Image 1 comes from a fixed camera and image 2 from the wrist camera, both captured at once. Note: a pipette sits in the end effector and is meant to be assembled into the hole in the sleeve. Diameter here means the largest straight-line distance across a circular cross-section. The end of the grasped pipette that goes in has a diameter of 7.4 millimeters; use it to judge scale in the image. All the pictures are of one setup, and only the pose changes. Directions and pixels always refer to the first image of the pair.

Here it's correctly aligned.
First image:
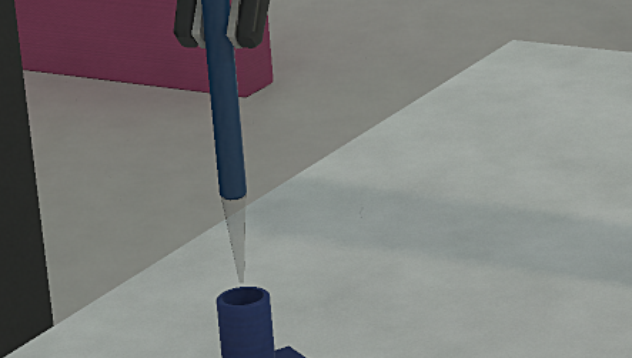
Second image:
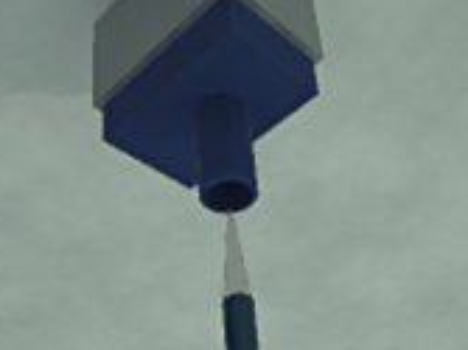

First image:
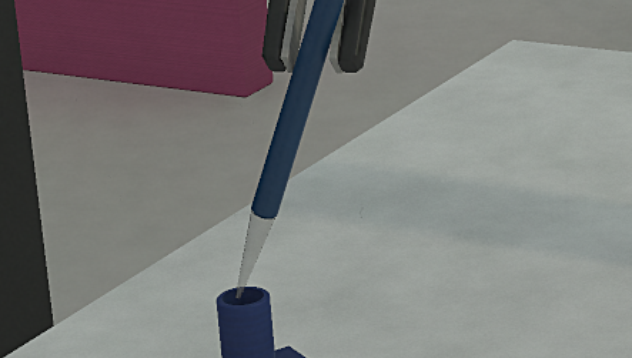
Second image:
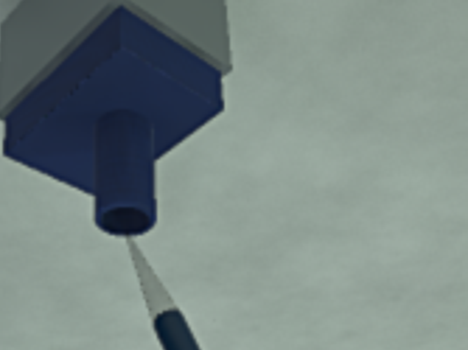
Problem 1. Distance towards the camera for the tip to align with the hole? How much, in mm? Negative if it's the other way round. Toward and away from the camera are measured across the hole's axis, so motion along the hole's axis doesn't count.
-4.2
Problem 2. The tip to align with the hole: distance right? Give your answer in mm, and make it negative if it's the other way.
1.6
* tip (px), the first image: (237, 297)
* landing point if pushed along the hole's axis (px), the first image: (238, 302)

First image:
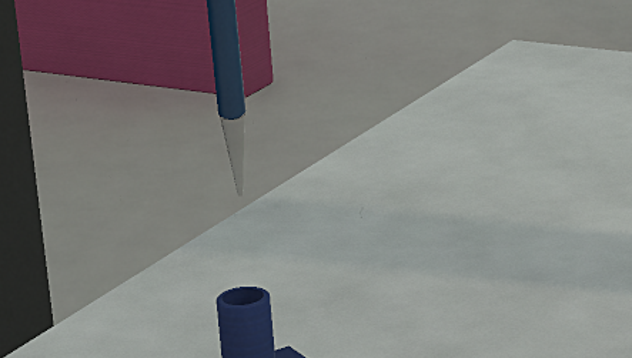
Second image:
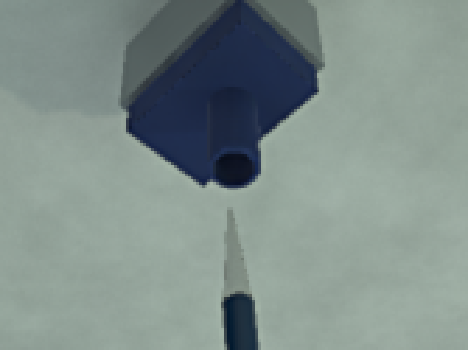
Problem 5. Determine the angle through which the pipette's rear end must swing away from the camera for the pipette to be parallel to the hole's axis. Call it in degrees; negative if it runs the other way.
10
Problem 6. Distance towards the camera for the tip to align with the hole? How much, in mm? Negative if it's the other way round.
10.0
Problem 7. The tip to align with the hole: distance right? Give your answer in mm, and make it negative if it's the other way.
-2.0
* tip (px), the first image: (240, 194)
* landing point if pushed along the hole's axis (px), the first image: (248, 283)

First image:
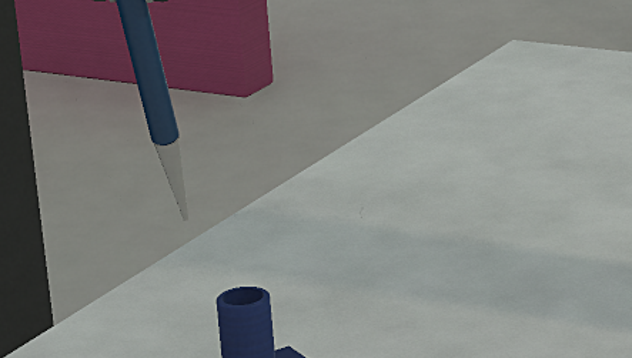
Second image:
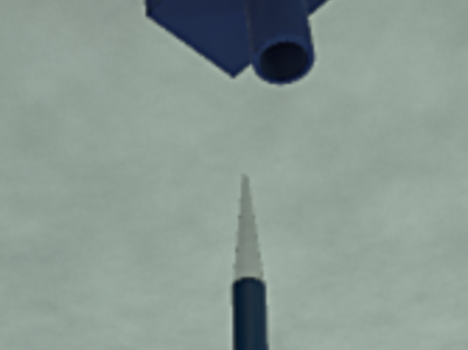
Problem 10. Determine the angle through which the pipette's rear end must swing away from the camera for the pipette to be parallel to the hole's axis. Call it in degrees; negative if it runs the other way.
11
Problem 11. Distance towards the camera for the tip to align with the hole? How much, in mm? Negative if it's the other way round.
-4.7
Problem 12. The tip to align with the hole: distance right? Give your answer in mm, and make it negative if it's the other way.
14.5
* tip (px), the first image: (186, 219)
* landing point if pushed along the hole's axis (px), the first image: (194, 308)

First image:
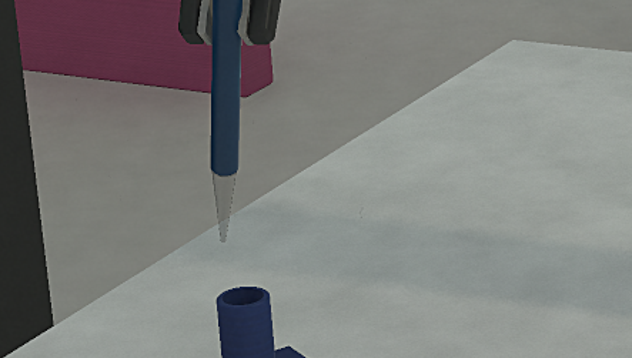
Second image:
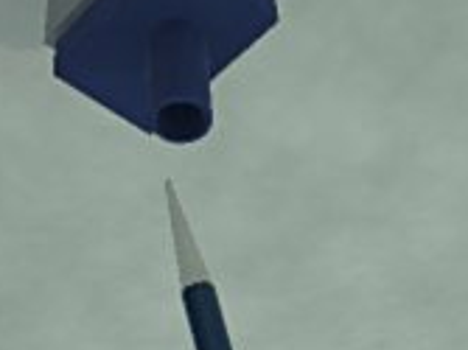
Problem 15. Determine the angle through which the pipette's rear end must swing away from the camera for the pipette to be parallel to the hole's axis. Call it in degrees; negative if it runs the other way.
20
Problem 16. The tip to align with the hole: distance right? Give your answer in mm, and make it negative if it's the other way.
4.3
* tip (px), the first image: (223, 241)
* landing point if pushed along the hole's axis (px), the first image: (228, 298)

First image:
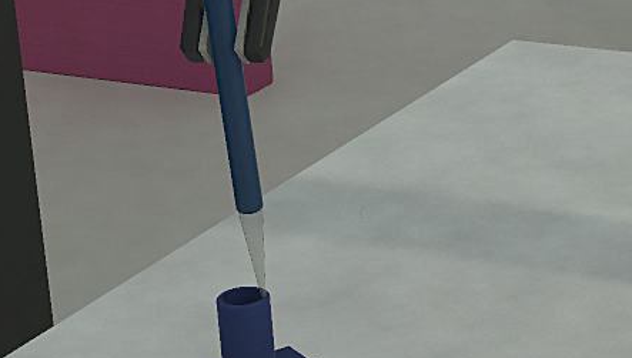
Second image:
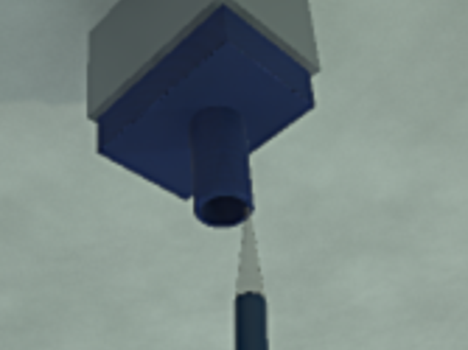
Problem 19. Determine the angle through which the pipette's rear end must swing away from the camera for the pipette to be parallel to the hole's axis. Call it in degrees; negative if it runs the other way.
-1
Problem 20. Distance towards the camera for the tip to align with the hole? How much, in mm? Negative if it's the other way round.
-1.4
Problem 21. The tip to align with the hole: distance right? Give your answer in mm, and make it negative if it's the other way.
-6.1
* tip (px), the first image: (263, 295)
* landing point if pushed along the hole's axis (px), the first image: (263, 296)
